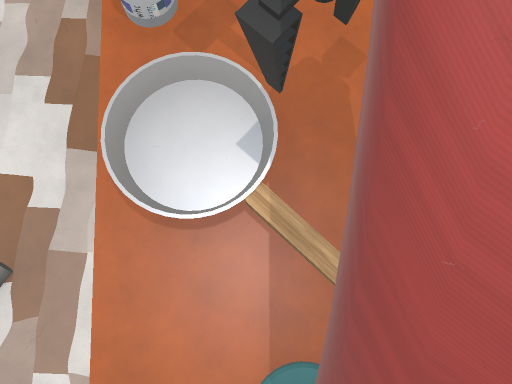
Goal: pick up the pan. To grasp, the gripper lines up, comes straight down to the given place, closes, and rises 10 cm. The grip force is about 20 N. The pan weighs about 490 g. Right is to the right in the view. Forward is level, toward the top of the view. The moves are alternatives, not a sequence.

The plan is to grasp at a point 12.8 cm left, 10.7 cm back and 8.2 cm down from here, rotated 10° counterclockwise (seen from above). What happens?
It swings in the fingers, since they grip too far from its center of mass.

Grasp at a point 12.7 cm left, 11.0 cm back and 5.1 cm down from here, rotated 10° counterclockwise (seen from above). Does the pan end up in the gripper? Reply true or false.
false
